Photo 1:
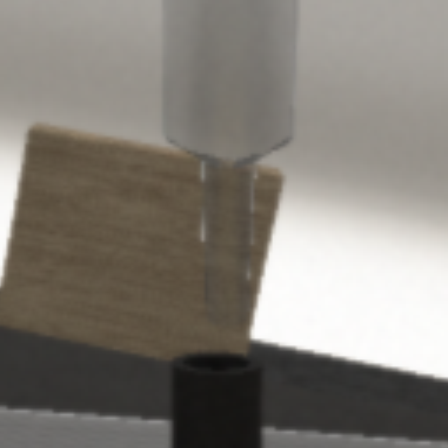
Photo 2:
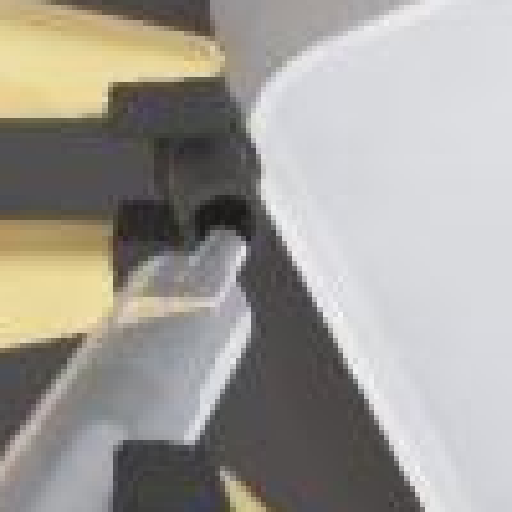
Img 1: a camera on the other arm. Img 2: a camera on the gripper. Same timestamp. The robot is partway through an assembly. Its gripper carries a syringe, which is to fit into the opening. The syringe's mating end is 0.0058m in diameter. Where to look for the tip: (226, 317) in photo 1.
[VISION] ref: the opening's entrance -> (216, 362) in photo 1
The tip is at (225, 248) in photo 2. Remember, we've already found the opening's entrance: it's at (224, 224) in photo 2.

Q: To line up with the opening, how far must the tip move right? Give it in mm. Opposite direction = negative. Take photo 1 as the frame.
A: -1.1

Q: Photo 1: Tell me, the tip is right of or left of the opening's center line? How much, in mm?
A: Right, 1.1 mm

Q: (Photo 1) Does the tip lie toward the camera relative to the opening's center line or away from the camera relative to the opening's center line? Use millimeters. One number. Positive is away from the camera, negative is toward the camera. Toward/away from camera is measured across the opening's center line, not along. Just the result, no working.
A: -0.4

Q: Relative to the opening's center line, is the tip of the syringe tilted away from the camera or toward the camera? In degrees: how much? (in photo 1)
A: Away, 16°

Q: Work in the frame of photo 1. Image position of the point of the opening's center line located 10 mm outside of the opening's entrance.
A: (216, 275)

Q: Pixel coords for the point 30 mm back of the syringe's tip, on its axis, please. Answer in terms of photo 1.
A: (229, 63)

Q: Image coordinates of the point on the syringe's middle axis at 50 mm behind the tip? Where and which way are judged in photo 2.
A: (123, 416)

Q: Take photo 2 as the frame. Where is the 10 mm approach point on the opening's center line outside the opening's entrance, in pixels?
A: (233, 252)

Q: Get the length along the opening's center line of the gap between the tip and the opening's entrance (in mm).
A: 5.3 mm

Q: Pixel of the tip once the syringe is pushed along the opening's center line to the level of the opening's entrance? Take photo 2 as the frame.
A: (220, 233)

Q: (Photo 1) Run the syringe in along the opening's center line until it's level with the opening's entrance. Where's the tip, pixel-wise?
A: (226, 363)

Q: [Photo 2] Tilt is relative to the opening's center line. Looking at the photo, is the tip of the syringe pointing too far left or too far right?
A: It's pointing too far right.

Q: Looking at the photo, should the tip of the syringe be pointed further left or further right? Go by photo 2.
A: It should be pointed further left.

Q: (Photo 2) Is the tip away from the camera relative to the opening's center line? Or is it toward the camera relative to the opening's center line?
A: Away
